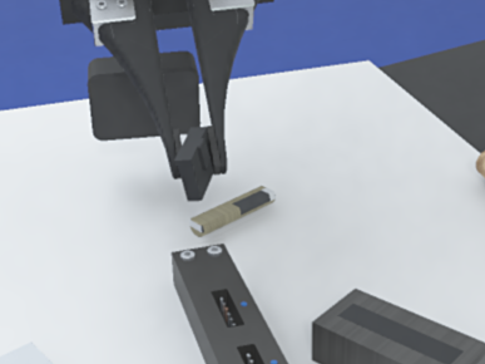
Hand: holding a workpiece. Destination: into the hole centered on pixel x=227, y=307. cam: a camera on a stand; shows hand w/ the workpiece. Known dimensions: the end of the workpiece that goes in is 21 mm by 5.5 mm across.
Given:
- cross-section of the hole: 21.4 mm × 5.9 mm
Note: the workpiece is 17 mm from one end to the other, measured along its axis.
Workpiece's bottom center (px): [202, 185]
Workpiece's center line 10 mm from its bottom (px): [195, 160]
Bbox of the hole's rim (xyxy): [210, 288, 245, 328]
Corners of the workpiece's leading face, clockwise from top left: [201, 169], [216, 168], [202, 201], [187, 202]
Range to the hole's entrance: 29.8 cm
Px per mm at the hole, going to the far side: 1.8
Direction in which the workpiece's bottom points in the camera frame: [0.28, 0.84, 0.47]
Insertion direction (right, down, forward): [0.10, 0.88, 0.46]
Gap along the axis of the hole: 30.9 mm
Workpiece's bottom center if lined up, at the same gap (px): [224, 228]
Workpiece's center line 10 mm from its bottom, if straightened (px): [200, 159]
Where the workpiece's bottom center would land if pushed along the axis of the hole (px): [205, 259]
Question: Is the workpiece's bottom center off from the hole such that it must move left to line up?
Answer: No
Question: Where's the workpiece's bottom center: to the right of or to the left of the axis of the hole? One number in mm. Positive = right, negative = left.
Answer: -6.7
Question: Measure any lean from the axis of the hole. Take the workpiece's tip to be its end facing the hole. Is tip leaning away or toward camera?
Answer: away
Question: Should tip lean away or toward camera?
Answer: toward
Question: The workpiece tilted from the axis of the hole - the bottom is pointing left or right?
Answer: Right
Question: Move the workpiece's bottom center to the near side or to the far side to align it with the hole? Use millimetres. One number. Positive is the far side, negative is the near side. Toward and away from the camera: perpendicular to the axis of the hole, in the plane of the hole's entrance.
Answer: -30.4
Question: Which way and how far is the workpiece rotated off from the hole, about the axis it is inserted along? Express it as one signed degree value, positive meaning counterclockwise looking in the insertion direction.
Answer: -29°
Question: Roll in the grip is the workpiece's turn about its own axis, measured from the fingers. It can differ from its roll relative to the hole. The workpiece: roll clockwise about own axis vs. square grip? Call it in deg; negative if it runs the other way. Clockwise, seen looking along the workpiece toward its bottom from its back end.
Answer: +22
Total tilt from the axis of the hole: 11°
